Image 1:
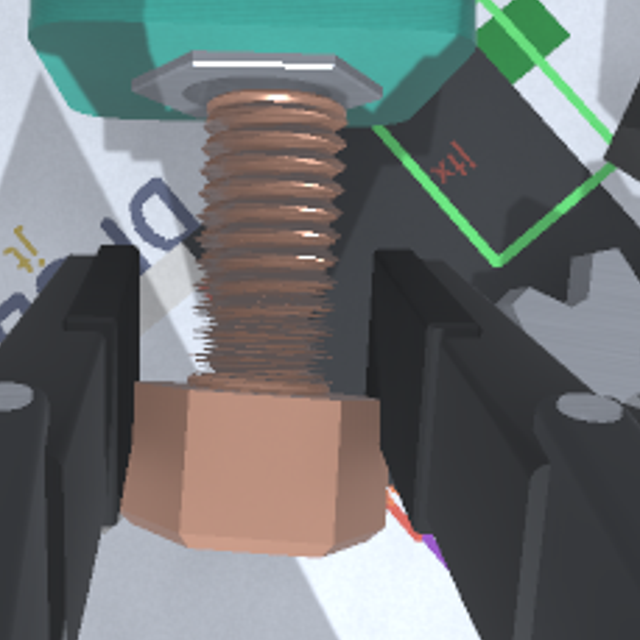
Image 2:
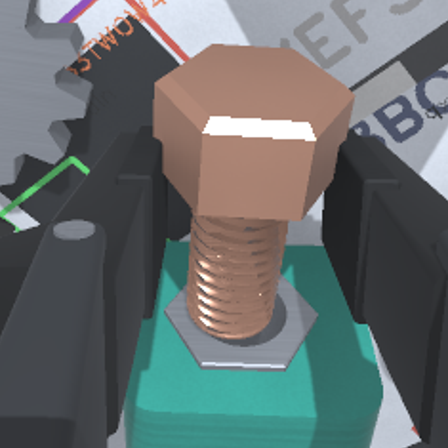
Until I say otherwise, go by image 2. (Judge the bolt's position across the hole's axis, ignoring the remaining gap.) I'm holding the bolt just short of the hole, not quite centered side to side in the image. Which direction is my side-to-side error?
Leftward.
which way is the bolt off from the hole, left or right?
left
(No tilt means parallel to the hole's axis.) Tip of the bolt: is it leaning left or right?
Left.
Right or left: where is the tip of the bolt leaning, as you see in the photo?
left
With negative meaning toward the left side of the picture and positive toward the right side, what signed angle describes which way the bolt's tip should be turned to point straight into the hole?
+2°
